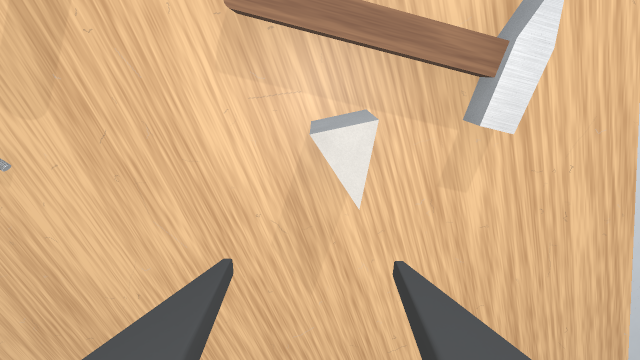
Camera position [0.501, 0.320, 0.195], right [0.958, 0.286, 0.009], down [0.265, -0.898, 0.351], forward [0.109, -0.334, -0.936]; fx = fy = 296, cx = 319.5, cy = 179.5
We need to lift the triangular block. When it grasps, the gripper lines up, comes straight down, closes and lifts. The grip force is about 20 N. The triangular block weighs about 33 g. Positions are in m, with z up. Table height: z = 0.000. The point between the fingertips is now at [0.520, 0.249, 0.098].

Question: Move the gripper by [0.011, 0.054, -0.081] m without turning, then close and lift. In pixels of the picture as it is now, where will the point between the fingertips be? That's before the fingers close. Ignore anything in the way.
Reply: [358, 112]

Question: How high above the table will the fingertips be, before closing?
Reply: 0.017 m

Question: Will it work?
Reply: No
